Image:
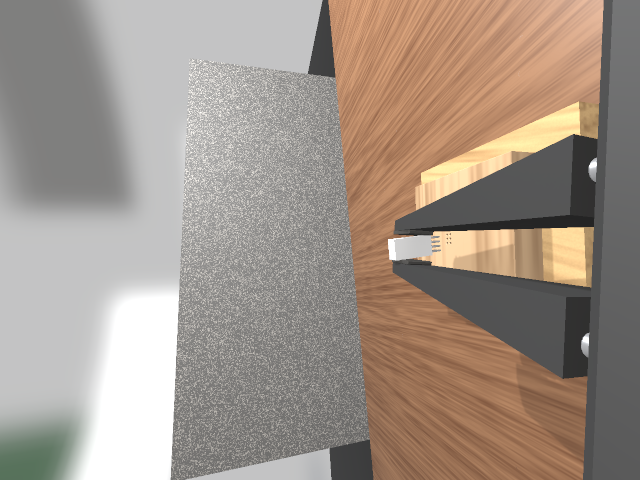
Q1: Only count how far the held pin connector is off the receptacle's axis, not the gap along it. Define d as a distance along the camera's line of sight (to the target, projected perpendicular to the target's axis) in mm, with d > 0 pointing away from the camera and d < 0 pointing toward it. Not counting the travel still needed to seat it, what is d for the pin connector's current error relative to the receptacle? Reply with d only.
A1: -4.3
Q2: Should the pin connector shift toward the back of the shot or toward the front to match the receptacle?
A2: Toward the back
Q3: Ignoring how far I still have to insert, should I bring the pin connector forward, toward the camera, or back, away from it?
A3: I should bring it back.
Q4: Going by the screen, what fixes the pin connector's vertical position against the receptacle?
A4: Bring it higher
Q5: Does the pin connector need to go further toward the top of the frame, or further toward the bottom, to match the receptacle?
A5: Further toward the top
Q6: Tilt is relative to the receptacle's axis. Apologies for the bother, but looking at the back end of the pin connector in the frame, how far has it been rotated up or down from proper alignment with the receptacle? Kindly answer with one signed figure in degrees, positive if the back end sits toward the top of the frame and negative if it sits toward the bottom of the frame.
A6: -5.4°
